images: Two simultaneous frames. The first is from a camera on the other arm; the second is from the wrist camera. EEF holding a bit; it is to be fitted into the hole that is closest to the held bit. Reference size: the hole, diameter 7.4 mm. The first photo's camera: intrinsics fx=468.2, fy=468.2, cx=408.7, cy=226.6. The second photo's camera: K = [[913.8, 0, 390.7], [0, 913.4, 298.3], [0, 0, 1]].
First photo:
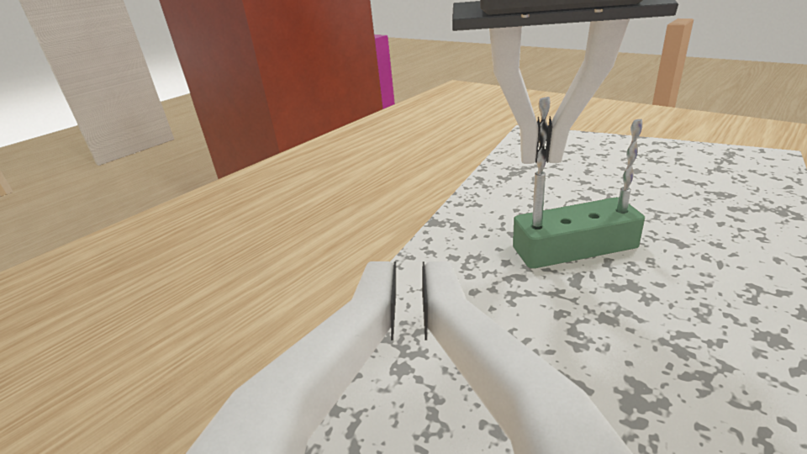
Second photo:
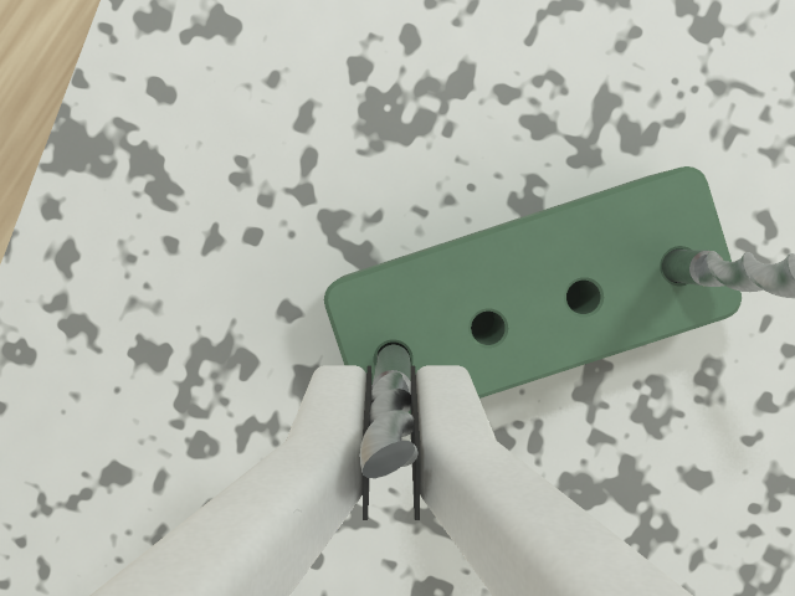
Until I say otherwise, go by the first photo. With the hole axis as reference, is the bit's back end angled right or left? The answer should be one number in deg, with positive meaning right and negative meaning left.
0
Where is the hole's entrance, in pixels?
(536, 226)
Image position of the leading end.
(537, 224)
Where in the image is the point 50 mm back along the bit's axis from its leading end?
(541, 158)
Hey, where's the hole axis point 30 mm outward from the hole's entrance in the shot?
(539, 188)
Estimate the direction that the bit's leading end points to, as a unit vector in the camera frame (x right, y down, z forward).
[0.09, 0.85, 0.52]
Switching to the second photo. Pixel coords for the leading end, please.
(393, 360)
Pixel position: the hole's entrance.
(393, 359)
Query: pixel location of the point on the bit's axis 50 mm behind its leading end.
(391, 401)
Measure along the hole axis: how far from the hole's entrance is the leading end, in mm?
1 mm
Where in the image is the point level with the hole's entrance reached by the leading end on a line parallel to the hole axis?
(393, 359)
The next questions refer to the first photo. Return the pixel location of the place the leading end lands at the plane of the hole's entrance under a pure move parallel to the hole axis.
(537, 226)
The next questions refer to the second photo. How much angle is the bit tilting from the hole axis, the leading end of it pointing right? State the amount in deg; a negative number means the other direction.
0
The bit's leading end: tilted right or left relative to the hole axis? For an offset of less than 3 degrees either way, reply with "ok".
ok
